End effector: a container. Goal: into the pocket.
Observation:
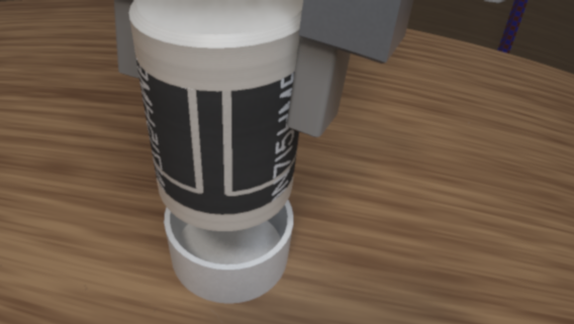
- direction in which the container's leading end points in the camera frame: [0.04, 0.59, 0.81]
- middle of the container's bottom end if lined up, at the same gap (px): (227, 166)
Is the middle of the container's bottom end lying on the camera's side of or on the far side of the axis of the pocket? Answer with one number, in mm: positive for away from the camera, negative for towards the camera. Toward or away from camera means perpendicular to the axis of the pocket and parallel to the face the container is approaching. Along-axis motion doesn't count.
-6.8
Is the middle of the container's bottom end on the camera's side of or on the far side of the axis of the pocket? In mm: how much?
6.8 mm to the camera's side
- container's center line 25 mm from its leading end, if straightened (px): (223, 121)
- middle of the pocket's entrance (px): (228, 215)
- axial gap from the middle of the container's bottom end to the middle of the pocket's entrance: 25.2 mm
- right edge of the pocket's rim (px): (287, 213)
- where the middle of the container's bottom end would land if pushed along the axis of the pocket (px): (226, 229)
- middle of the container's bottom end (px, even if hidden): (225, 182)
